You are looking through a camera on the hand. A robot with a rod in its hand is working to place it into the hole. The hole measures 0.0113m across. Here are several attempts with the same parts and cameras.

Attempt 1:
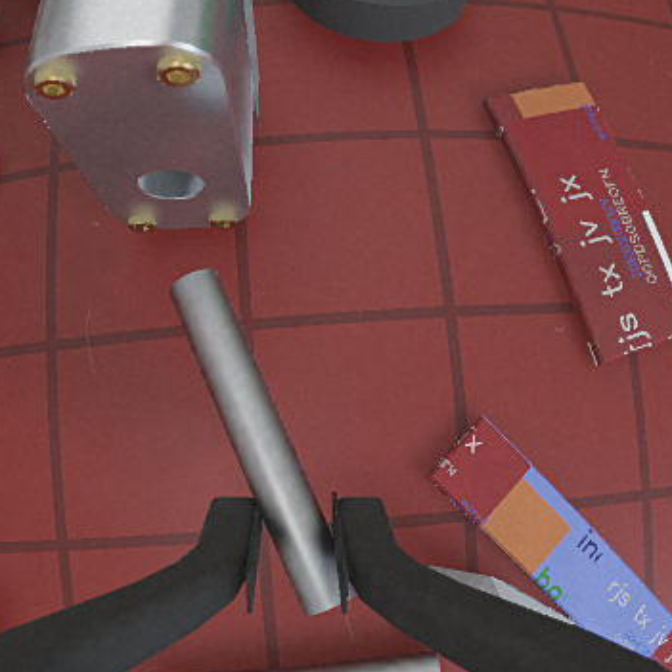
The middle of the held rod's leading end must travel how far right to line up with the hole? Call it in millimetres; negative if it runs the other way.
-4.6
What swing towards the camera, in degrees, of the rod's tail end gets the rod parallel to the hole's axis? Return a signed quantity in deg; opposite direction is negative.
-10.1
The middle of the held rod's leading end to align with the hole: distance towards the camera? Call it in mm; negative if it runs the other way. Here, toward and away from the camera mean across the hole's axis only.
0.1
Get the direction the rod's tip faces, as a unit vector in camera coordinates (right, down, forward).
[-0.40, -0.91, 0.13]
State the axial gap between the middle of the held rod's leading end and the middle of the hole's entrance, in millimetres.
17.6 mm

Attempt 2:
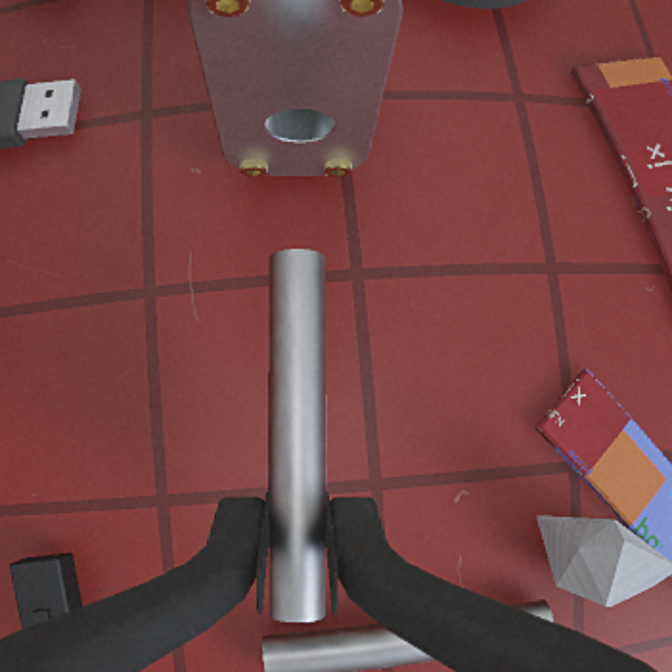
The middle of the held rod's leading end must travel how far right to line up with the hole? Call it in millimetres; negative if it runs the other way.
0.5
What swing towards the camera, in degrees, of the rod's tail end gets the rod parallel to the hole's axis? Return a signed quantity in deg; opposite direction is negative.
0.0
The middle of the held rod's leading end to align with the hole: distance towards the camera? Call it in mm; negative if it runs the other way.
-0.3
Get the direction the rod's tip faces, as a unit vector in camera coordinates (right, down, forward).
[0.00, -1.00, 0.02]
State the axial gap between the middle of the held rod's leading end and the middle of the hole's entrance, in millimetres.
23.9 mm

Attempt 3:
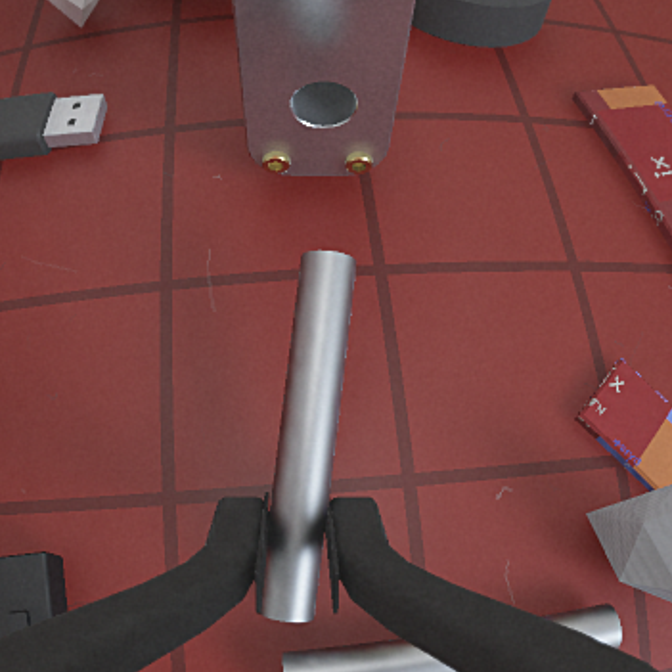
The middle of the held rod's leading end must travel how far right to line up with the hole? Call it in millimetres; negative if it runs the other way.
-0.1
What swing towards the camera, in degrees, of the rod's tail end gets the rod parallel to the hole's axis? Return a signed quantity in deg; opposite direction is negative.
13.9
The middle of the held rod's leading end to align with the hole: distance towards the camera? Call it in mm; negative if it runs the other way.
4.6
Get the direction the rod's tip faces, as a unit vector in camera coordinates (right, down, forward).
[0.12, -0.99, 0.01]
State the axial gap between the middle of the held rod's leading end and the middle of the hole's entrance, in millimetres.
29.5 mm

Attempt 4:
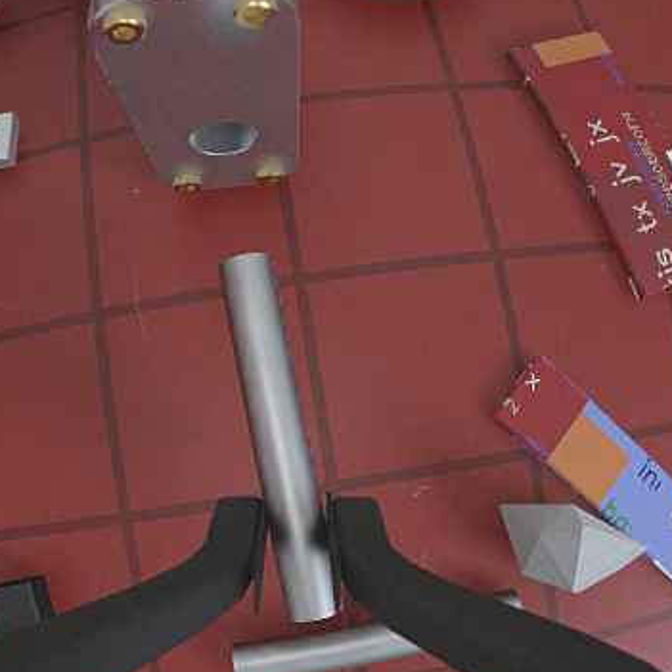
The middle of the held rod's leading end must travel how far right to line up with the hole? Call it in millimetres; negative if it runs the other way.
-2.3
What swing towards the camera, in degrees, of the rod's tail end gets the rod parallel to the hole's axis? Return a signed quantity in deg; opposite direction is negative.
-0.7
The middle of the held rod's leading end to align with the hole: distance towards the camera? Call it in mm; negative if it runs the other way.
-1.5
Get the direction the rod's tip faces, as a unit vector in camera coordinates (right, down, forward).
[-0.20, -0.98, 0.02]
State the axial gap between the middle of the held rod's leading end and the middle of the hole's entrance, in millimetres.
23.2 mm

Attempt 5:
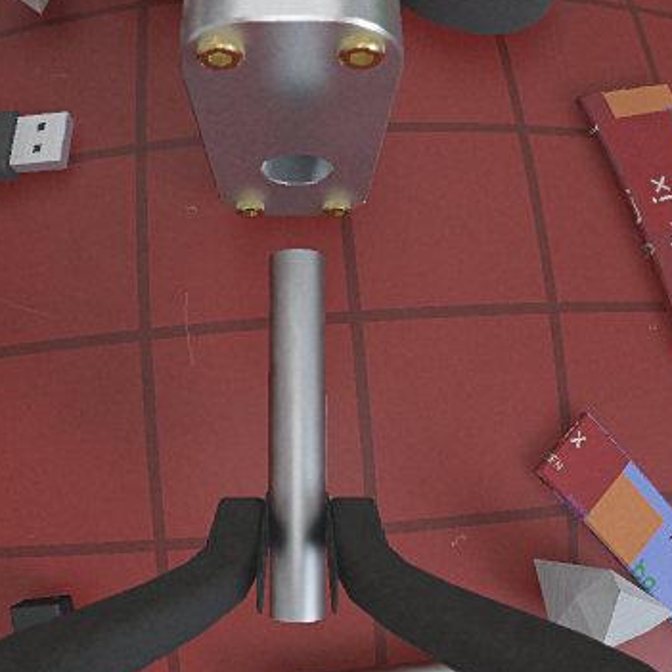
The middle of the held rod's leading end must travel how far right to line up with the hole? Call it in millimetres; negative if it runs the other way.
0.0
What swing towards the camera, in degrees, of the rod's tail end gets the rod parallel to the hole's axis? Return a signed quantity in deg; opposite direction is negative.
0.0
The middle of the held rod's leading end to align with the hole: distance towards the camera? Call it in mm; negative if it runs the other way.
0.0
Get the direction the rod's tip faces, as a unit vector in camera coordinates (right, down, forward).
[0.00, -1.00, 0.02]
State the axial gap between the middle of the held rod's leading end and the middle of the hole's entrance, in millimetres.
15.2 mm

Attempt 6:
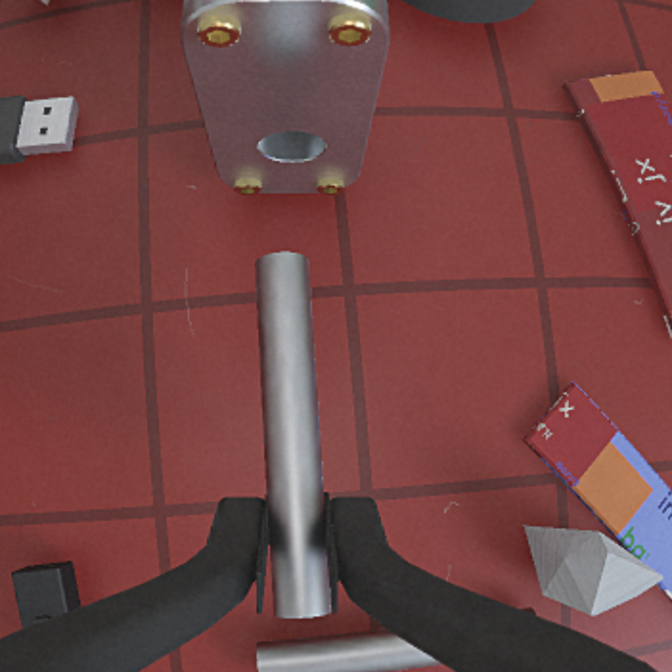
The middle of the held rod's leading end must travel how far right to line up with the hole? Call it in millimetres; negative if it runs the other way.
1.6
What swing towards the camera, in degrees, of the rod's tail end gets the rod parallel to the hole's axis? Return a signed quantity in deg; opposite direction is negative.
-5.4
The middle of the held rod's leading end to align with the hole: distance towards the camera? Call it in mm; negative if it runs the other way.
-0.1
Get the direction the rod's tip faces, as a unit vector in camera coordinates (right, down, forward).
[-0.06, -0.99, 0.11]
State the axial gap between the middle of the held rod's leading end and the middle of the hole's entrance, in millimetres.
21.2 mm

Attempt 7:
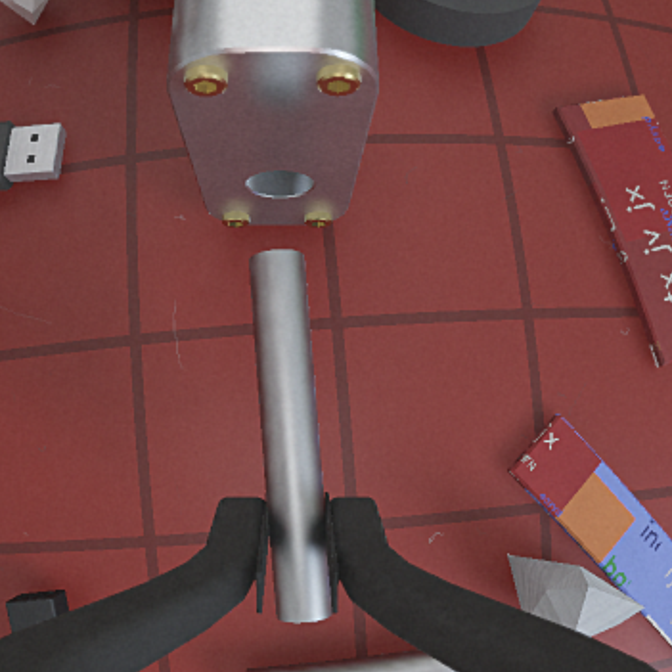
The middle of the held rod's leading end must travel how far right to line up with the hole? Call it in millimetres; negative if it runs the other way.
0.5
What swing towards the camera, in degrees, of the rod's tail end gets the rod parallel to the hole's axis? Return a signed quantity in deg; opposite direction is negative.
0.1
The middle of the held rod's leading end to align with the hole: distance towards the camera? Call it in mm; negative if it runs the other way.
-5.8
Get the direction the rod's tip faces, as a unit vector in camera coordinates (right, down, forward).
[-0.08, -1.00, 0.01]
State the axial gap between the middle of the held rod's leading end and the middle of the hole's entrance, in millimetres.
15.1 mm

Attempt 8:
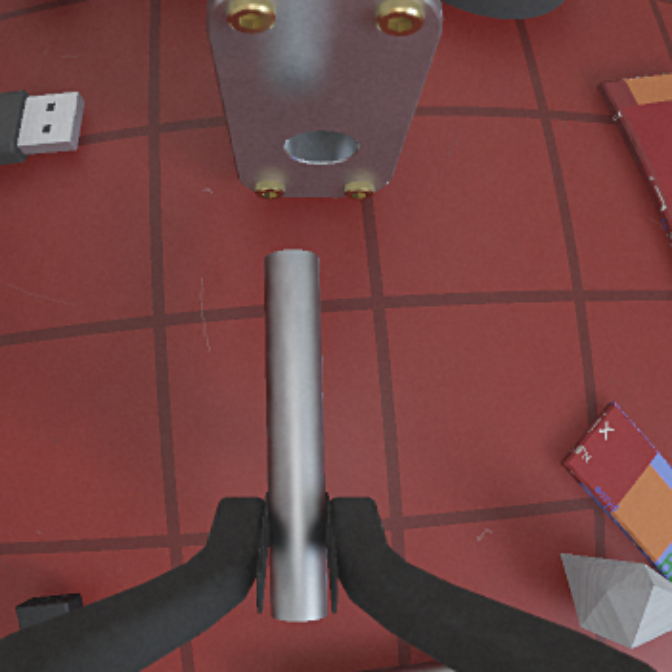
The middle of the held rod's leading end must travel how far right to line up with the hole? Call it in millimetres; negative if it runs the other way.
4.8
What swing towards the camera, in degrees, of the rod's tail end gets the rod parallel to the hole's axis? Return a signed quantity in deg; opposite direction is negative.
-1.5
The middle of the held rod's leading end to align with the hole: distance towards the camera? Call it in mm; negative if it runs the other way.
5.9
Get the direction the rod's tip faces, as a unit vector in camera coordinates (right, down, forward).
[-0.02, -1.00, 0.04]
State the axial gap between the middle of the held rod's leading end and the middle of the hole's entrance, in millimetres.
16.7 mm
